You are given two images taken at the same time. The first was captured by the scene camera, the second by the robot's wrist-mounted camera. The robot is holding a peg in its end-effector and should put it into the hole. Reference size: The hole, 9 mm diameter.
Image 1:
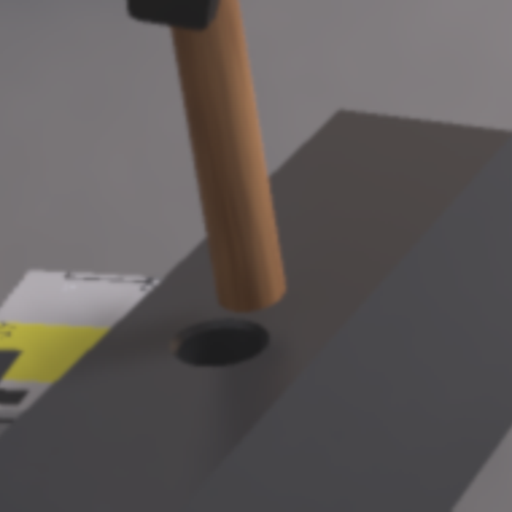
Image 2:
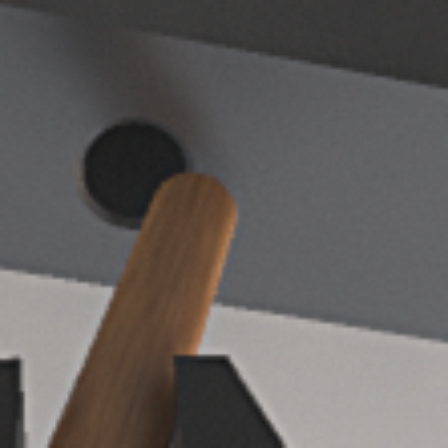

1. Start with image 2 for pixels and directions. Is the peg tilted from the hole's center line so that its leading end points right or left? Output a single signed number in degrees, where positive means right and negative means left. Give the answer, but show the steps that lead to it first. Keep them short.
Leading end at (194, 212)
30 mm back along its center line: (140, 361)
If it were straight, that would be at (200, 386)
The difference has a component of 59.8 px left
At about 14.56 px/mm, that's 59.8 / 14.56 = 4.1 mm
Its back end leans asin(4.1 / 30) = 8° that way, so its leading end points right
Answer: +8

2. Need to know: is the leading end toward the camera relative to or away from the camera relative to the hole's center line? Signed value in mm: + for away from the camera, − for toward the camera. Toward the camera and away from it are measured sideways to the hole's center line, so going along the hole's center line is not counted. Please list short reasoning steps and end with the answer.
Image 2: leading end at (194, 212), hole at (134, 174)
Image 1: leading end at (251, 292), hole at (219, 342)
Let g be the gap along the axis, d the offset away from image 2's camera, and s the offset to the right in image 2
s ≈ 5.0 mm
In image 2 it looks 3.0 mm out along the axis: 0.38 g + 0.92 d - 0.04 s = 3.0
In image 1 it looks 4.9 mm out along the axis: 0.88 g - 0.15 d + 0.46 s = 4.9
Solving: g = 3.3 mm, d = 2.1 mm
Answer: +2.1

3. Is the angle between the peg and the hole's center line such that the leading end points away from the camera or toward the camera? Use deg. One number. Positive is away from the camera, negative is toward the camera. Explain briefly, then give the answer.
If it were straight, the peg would be seen about 24° from end-on
It's seen about 21° from end-on
Its back end leans 24 - 21 = 3° toward the camera, so its leading end points away from the camera
Answer: +3
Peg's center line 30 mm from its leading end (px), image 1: (211, 52)
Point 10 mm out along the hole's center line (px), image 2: (132, 221)
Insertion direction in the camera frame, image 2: [-0.07, -0.47, 0.88]
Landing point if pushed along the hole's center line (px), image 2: (193, 197)
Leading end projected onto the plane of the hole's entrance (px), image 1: (252, 320)

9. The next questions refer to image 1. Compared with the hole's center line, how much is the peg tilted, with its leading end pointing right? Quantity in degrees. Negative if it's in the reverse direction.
+6
